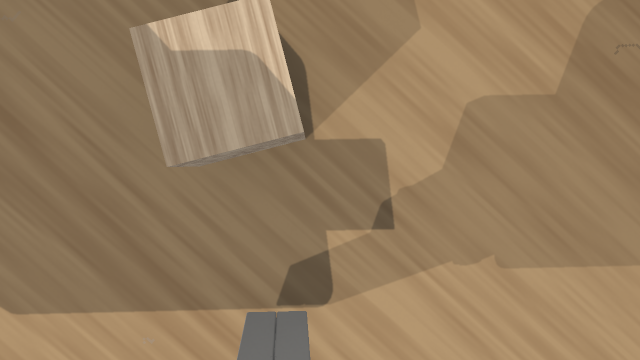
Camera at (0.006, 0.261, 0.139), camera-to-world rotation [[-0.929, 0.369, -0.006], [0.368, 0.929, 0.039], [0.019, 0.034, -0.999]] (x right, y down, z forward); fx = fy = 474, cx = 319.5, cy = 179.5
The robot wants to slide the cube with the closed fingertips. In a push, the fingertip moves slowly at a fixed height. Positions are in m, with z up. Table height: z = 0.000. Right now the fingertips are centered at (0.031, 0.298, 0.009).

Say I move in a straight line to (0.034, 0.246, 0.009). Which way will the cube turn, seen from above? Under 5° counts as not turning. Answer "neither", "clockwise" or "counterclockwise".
clockwise
